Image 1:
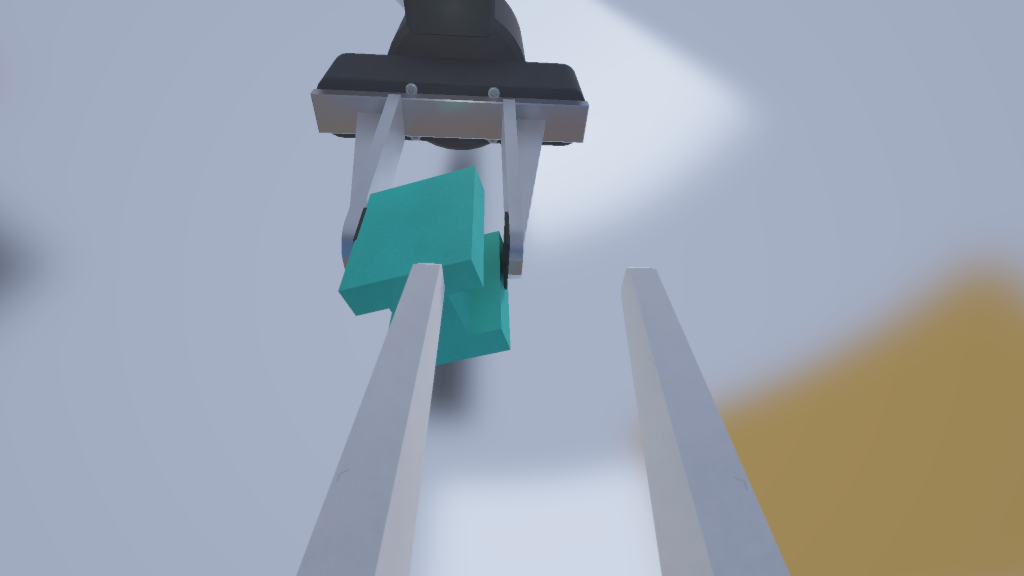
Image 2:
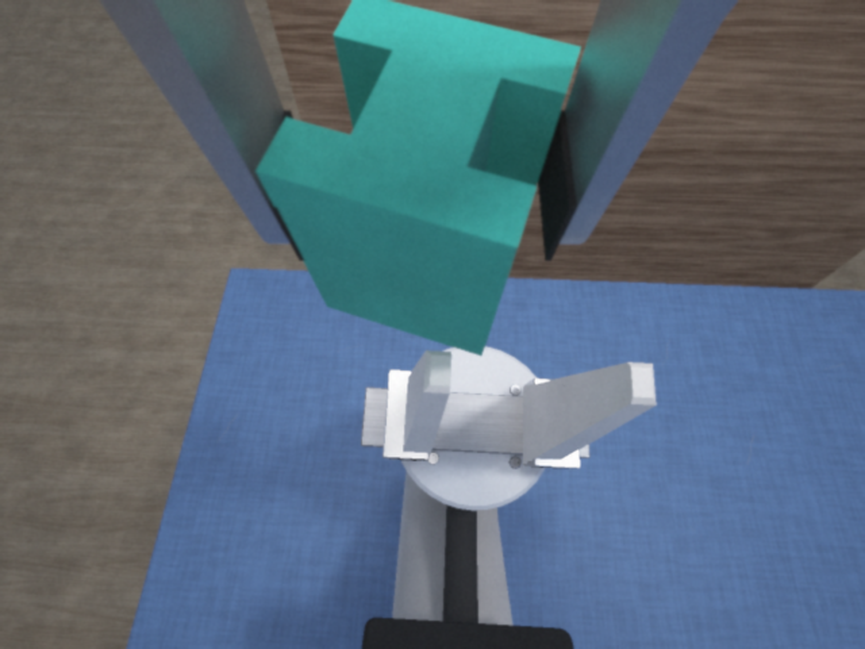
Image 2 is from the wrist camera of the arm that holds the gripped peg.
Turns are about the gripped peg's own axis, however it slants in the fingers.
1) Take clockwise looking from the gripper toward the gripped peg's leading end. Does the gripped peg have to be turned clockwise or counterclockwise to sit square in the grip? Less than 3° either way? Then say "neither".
counterclockwise
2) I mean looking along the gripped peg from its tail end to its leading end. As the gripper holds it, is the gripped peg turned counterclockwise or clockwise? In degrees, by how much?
clockwise, 19°
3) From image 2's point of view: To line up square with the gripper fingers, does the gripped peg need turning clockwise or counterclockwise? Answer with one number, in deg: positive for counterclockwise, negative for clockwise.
19
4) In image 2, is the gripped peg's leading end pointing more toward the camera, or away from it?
away
